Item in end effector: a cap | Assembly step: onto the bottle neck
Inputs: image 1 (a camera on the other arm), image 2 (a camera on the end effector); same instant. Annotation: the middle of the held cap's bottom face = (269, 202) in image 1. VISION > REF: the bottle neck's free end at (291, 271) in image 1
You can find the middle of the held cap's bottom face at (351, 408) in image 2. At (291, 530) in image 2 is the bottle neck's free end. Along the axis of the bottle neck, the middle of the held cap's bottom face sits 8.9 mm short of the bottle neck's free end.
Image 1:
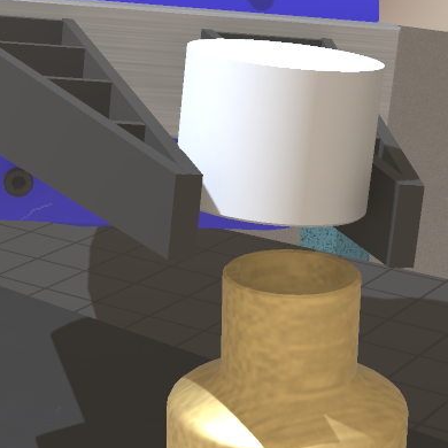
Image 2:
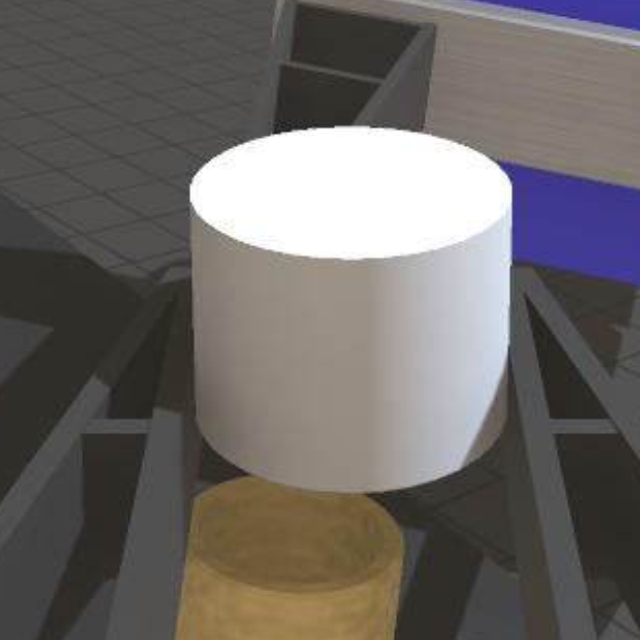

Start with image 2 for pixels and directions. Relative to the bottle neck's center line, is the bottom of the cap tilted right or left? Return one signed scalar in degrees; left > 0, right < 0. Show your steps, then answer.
Bottom at (351, 408)
10 mm back along its center line: (351, 277)
If it were straight, that would be at (365, 275)
The difference has a component of 13.9 px left
At about 14.63 px/mm, that's 13.9 / 14.63 = 1.0 mm
Its top leans asin(1.0 / 10) = 6° that way, so its bottom points right
Answer: -6
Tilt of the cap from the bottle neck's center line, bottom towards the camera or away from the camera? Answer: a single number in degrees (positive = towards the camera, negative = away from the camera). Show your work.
Bottom at (351, 408)
10 mm back along its center line: (351, 277)
If it were straight, that would be at (365, 275)
The difference has a component of 3.4 px towards the camera
At about 5.87 px/mm, that's 3.4 / 5.87 = 0.6 mm
Its top leans asin(0.6 / 10) = 3° that way, so its bottom points away from the camera
Answer: -3
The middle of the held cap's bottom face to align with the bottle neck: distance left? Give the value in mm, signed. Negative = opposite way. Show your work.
Bottom at (351, 408), bottle neck at (291, 530)
Gap along the axis ≈ 8.9 mm
Pushed straight on, it lands at (338, 522)
Its miss has a component of 46.4 px right
Scale that way ≈ 14.2 px/mm
Offset = 46.4 / 14.2 = 3.3 mm
Answer: 3.3
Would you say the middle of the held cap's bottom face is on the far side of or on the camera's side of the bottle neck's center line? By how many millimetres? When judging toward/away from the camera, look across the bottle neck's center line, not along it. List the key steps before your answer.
Image 2: bottom at (351, 408), bottle neck at (291, 530)
Image 1: bottom at (269, 202), bottle neck at (291, 271)
Let g be the gap along the axis, d the offset away from image 2's camera, and s the offset to the right in image 2
s ≈ 3.3 mm
In image 2 it looks 8.4 mm out along the axis: 0.86 g + 0.51 d - 0.01 s = 8.4
In image 1 it looks 7.6 mm out along the axis: 0.94 g - 0.33 d - 0.08 s = 7.6
Solving: g = 8.9 mm, d = 1.5 mm
Answer: Far side, 1.5 mm
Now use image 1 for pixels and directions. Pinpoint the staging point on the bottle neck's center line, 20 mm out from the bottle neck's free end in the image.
(297, 101)
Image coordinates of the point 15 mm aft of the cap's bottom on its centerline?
(284, 69)
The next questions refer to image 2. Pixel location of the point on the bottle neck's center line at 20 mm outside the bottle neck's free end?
(318, 264)
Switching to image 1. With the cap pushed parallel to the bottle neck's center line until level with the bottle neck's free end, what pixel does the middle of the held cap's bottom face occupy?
(267, 277)
